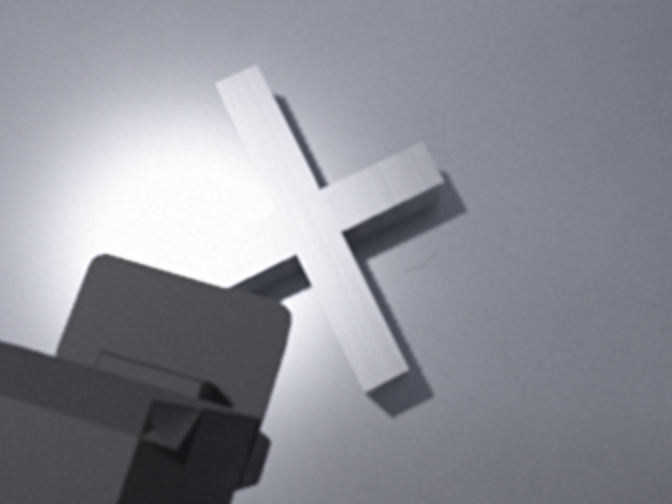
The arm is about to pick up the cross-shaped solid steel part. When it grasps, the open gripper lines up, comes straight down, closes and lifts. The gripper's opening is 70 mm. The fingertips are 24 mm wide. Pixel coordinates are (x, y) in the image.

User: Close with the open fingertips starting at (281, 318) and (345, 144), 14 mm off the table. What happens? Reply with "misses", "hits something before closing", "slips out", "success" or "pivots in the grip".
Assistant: success
